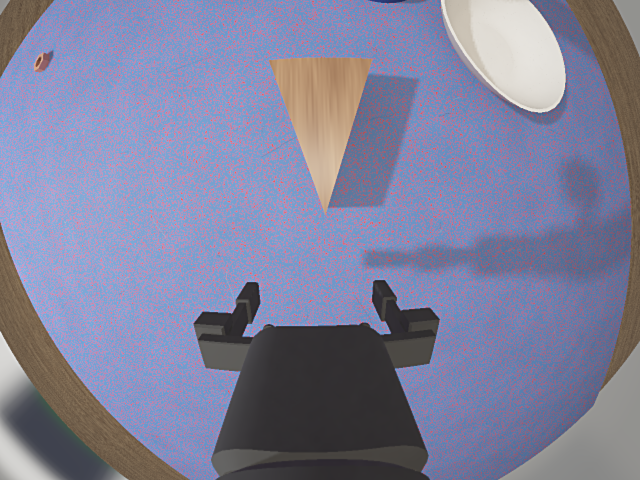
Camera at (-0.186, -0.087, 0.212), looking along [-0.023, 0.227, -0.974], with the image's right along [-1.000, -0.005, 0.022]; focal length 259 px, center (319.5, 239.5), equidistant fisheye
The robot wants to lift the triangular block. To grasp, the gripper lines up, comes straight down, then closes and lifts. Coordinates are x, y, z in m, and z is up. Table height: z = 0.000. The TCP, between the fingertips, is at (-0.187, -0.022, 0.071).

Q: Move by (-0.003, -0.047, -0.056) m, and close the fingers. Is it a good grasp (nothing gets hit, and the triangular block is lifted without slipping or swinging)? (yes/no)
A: yes
